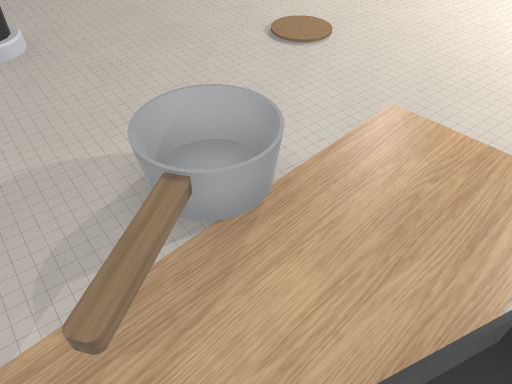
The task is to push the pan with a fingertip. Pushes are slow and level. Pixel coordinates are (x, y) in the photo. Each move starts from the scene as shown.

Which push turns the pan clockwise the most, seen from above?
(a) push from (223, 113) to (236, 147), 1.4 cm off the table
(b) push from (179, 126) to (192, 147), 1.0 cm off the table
(a)
